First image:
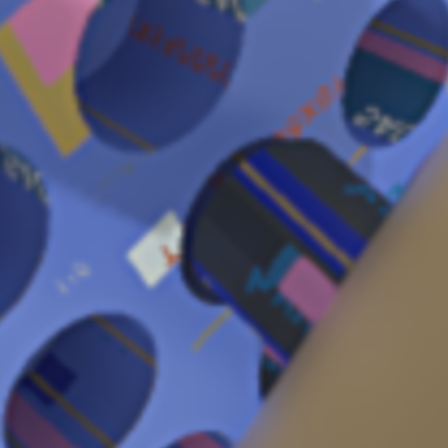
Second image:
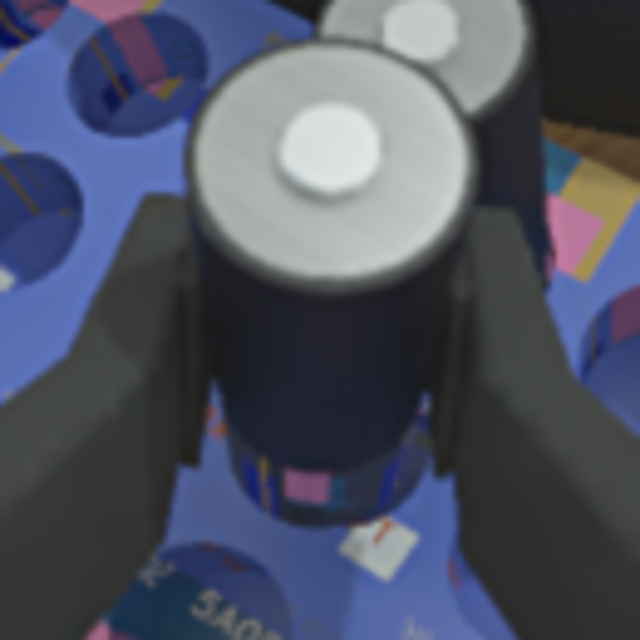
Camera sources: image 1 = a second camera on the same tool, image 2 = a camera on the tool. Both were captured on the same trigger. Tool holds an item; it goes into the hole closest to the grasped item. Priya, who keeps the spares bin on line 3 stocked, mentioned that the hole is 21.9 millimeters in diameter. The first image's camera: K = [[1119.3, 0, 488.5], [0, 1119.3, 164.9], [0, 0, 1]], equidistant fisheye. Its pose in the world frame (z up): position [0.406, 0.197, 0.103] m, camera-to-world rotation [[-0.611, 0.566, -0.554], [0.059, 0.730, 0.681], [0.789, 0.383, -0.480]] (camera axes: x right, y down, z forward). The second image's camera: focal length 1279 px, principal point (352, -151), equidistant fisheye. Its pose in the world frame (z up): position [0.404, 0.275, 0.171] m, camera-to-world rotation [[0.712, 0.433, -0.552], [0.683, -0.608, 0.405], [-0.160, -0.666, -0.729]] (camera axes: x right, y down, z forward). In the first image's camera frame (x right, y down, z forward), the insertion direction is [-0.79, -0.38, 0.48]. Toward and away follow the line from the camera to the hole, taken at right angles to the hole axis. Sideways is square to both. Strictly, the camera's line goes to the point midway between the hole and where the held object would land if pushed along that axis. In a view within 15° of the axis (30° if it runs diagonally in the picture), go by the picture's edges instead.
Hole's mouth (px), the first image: (249, 223)
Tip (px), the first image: (264, 211)
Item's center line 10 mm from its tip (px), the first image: (318, 263)
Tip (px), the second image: (317, 445)
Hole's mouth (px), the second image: (339, 443)
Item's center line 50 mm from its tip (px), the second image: (325, 273)
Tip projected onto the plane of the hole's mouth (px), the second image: (320, 450)
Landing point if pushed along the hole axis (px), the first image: (252, 204)
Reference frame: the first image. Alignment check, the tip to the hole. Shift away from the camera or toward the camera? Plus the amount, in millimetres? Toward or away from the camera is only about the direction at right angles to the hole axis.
Away, 1.4 mm
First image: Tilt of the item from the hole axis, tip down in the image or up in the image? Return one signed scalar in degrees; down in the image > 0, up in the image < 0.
-11
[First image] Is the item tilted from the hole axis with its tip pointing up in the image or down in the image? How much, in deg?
Up, 11°
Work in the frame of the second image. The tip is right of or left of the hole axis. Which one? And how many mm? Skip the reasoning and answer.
Left, 2.4 mm
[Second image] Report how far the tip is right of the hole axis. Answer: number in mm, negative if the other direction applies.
-2.4
